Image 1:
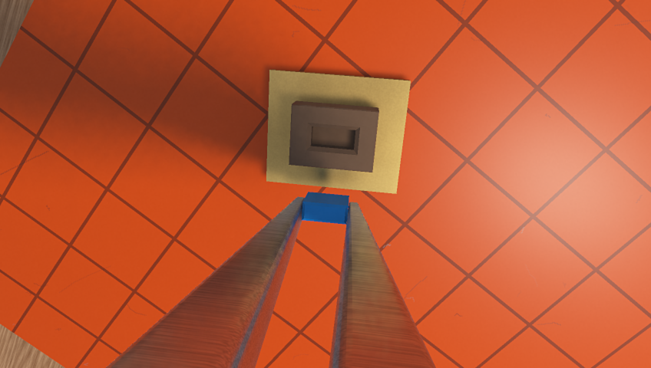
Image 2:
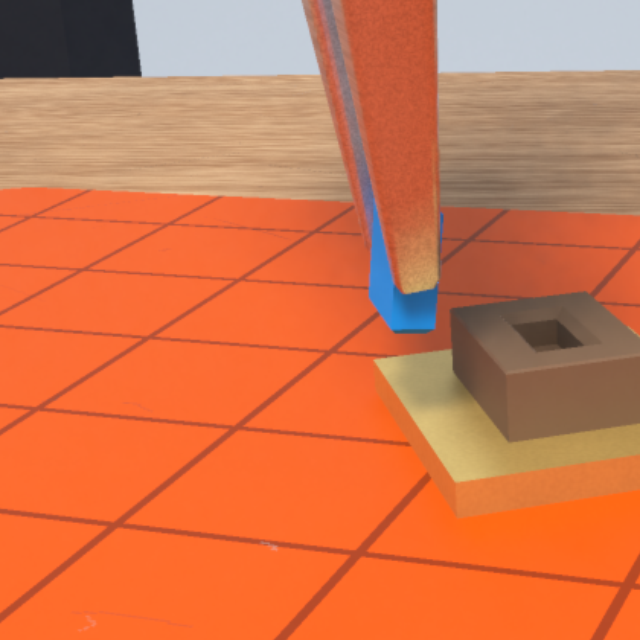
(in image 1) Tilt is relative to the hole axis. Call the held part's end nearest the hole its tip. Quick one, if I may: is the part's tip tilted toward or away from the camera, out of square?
Away
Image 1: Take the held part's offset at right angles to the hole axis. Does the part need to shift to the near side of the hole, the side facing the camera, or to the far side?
near
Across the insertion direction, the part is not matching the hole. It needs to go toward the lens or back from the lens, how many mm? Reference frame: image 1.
Toward the lens, 24 mm.
